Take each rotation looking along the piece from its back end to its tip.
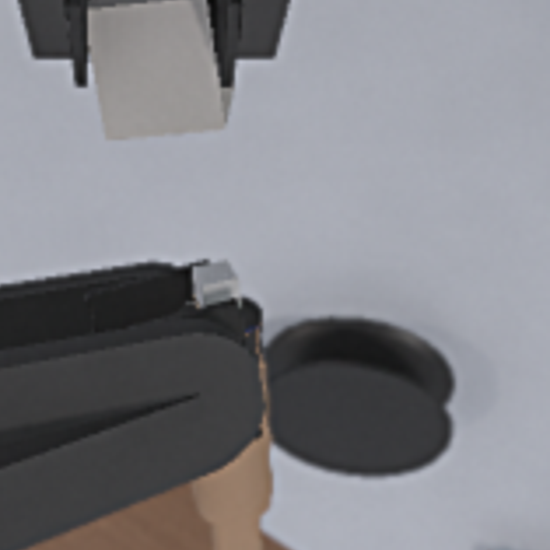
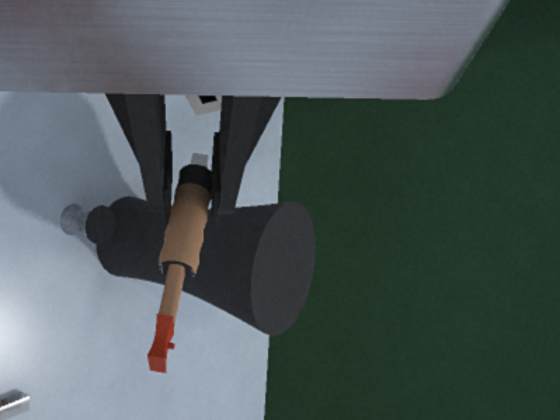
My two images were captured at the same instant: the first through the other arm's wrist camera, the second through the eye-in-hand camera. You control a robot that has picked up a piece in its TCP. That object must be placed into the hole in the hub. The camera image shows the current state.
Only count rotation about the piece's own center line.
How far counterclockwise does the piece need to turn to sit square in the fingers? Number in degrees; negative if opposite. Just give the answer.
0
